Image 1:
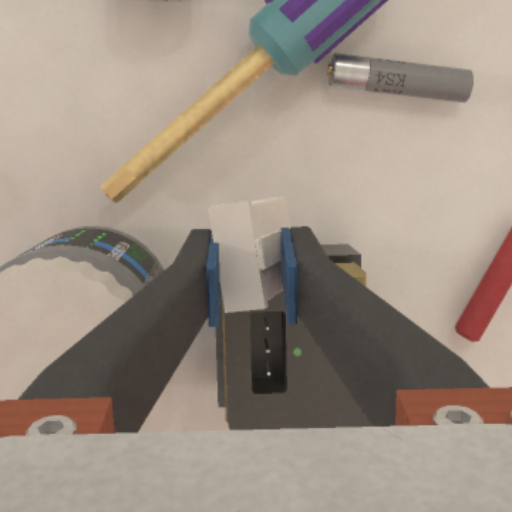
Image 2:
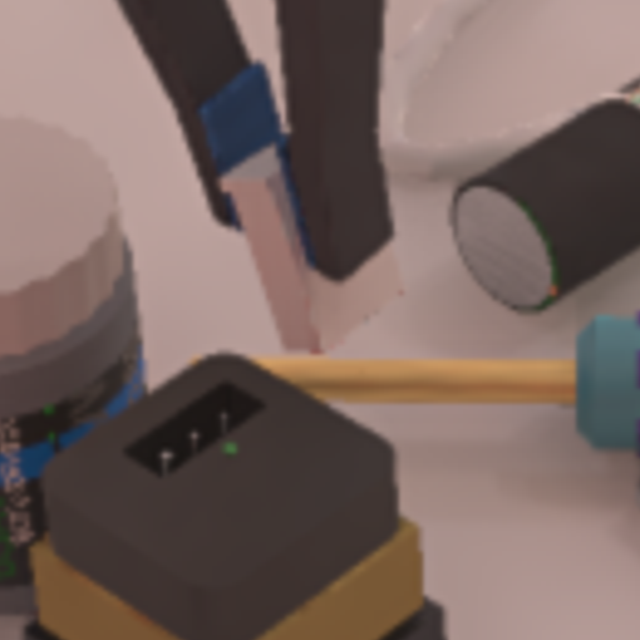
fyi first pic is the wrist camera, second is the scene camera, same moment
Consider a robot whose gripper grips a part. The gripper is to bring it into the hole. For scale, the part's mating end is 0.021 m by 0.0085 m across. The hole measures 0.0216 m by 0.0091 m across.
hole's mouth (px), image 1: (268, 352)
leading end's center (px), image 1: (276, 240)
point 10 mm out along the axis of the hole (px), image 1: (271, 365)
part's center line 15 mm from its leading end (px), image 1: (257, 248)
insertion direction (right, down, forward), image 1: [-0.06, -0.11, 0.99]
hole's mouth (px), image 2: (194, 428)
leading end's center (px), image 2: (345, 320)
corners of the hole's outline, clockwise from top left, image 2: (119, 451), (225, 379), (268, 405), (162, 479)
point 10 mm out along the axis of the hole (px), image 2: (189, 375)
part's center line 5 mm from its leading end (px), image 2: (335, 291)
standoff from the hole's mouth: 3 mm
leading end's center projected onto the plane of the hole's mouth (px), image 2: (346, 337)
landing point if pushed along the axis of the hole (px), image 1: (275, 238)

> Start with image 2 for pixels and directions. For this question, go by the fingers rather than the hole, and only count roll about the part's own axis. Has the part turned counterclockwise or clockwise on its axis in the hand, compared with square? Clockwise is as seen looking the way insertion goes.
counterclockwise

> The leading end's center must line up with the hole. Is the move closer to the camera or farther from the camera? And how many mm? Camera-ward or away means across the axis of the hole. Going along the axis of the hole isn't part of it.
18 mm closer

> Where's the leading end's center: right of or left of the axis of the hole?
right

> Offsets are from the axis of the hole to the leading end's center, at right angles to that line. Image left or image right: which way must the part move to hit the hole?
Image left

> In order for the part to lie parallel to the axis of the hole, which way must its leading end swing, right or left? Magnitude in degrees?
13° left

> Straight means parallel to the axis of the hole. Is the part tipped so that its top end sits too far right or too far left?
left

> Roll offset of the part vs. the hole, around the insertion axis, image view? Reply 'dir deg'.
ccw 8

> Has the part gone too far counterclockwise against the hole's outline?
Yes

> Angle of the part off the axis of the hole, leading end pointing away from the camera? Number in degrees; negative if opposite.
-17

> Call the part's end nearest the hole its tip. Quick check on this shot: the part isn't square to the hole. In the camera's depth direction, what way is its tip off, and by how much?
Toward the camera, 17°

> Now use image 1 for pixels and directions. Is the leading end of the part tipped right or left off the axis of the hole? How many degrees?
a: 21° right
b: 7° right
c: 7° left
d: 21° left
a

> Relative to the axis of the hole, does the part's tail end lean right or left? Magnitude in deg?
21° left
